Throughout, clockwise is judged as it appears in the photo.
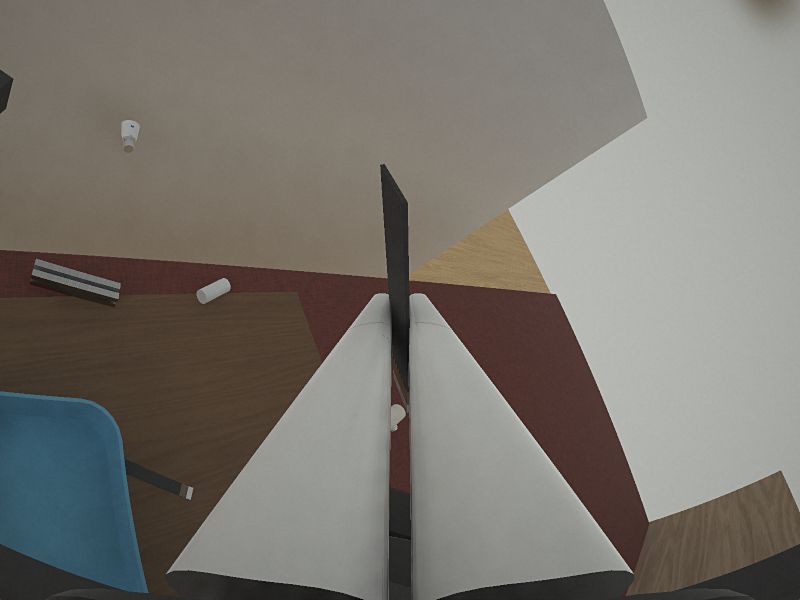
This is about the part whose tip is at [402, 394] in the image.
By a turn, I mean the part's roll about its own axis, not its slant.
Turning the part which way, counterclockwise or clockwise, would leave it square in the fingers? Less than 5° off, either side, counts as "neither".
Clockwise
